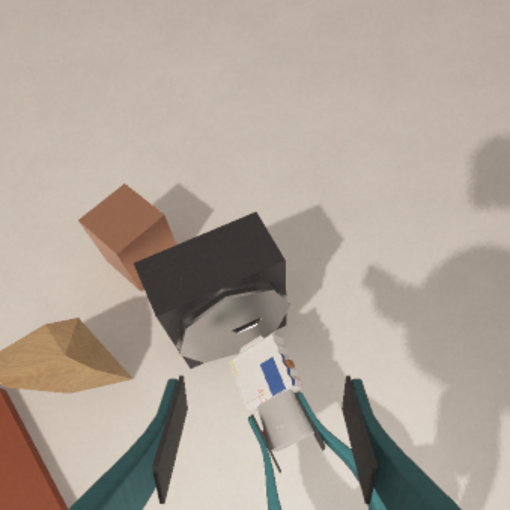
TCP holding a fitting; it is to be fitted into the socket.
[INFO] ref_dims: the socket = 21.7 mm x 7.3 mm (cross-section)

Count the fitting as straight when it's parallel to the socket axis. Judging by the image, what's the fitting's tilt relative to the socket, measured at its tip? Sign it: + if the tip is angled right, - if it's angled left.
5°
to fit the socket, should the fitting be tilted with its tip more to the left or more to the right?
left
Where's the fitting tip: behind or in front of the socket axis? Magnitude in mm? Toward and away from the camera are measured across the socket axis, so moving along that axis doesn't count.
Unclear from this view: probably between 3.0 mm in front and 7.0 mm behind. A closer look or another angle would help.
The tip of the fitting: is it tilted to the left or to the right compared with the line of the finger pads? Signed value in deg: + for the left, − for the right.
-6
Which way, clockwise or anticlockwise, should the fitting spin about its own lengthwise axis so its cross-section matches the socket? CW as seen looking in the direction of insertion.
Clockwise
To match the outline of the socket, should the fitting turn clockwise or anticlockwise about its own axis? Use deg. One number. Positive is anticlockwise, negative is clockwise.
-30
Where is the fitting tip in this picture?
(252, 342)
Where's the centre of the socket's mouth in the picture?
(247, 326)
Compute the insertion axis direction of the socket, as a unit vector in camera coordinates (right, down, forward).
[-0.43, -0.83, 0.35]
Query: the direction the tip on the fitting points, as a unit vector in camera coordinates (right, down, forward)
[-0.35, -0.86, 0.36]
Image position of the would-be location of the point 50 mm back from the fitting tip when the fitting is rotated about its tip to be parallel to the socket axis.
(286, 409)
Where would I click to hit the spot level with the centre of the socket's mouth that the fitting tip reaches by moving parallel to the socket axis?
(244, 327)
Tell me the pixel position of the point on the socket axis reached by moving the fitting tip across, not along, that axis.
(255, 341)
